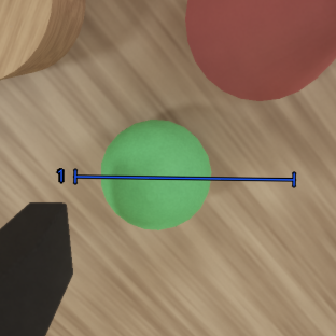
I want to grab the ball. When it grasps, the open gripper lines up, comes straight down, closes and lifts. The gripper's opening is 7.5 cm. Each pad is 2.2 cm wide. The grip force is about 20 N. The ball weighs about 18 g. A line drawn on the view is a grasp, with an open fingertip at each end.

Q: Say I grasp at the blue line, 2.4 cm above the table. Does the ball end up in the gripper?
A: Yes.
